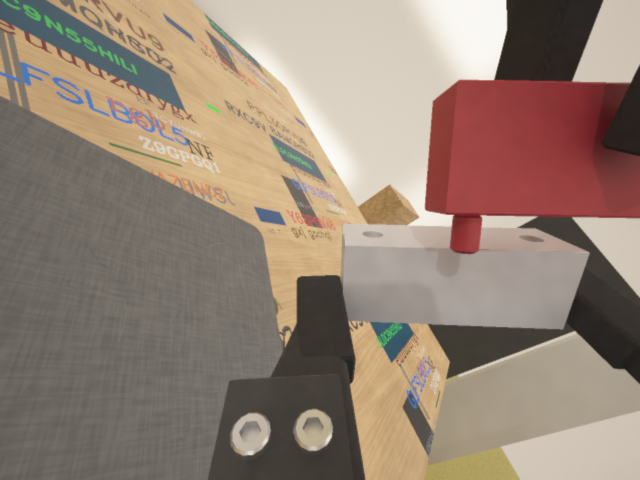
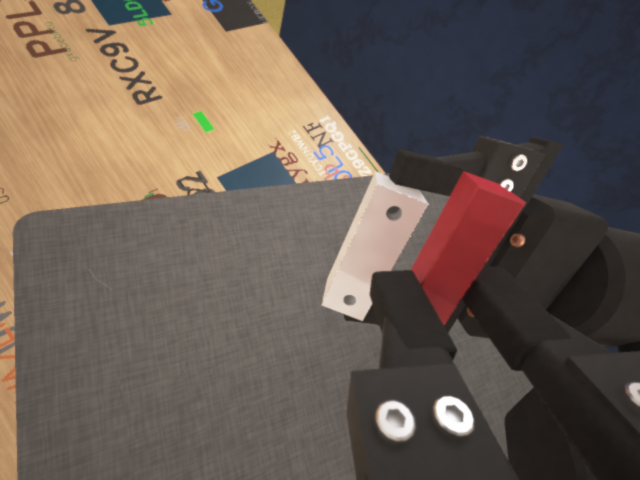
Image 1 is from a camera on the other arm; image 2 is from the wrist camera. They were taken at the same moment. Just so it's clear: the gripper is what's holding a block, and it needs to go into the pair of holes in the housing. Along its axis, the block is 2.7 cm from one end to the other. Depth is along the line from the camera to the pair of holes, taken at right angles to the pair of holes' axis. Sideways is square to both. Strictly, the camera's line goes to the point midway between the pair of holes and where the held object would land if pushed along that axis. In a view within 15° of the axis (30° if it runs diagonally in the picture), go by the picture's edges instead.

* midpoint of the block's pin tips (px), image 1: (566, 253)
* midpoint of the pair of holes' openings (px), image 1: (451, 236)
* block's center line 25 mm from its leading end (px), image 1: (590, 106)
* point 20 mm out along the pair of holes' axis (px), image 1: (466, 148)
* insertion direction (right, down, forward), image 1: [-0.01, 0.94, 0.33]
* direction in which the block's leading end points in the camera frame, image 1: [-0.02, 0.99, 0.17]
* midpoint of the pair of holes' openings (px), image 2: (370, 260)
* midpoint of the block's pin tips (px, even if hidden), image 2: (435, 247)
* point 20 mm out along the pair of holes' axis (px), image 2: (371, 294)
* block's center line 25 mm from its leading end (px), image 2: (441, 286)
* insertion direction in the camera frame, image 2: [0.14, -0.42, 0.90]
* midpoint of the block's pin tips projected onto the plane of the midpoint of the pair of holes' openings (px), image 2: (433, 243)
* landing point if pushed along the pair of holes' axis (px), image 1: (562, 266)

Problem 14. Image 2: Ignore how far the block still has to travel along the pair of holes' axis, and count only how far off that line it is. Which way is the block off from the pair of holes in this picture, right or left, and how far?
Right, 21.2 mm

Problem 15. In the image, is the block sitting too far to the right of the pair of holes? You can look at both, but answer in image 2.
Yes

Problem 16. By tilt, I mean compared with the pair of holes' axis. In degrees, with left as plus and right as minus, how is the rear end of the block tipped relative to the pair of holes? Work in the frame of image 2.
+8°

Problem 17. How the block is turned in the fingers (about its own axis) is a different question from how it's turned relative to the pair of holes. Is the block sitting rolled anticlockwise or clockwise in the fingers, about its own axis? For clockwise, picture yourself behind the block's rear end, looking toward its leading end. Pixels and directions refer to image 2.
clockwise

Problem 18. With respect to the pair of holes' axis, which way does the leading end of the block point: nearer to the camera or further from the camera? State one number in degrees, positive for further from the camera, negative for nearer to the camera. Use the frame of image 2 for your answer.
+6

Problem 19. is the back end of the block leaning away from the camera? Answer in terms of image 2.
no

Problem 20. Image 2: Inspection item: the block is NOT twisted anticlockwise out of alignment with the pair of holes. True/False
False

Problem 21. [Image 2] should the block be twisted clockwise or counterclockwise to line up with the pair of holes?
clockwise
